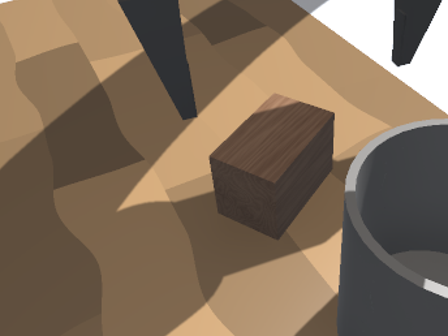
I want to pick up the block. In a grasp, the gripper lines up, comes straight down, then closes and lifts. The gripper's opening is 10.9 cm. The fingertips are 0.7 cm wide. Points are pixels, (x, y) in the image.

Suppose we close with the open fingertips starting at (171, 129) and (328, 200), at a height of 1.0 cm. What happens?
It's held firmly, and lifts cleanly.
